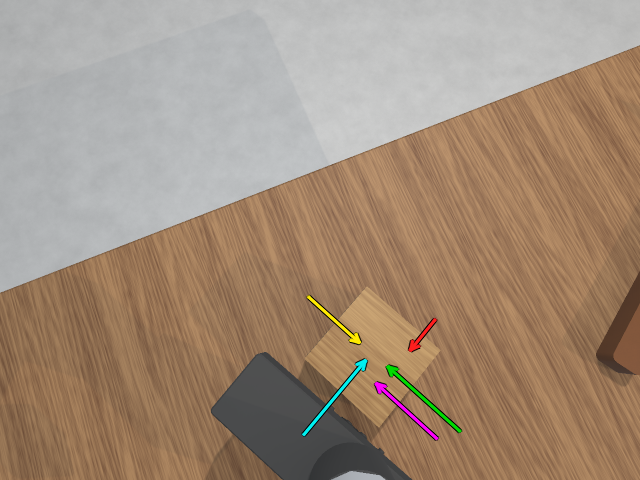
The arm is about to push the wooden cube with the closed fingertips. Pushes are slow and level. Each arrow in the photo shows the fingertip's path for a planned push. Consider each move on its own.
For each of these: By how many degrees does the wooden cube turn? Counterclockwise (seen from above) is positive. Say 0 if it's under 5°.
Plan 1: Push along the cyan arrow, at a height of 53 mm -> 0
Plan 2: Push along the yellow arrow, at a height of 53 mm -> 0
